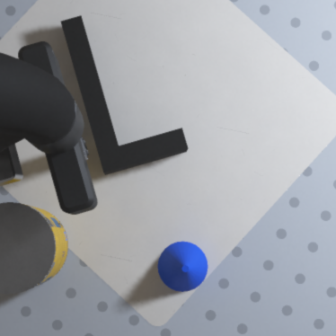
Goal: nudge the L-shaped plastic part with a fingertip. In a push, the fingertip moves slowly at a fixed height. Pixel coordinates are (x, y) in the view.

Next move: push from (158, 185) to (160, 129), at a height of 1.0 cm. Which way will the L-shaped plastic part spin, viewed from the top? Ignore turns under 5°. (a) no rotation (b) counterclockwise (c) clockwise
b

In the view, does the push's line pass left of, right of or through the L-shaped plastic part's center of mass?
Right of it

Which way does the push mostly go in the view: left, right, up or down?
up
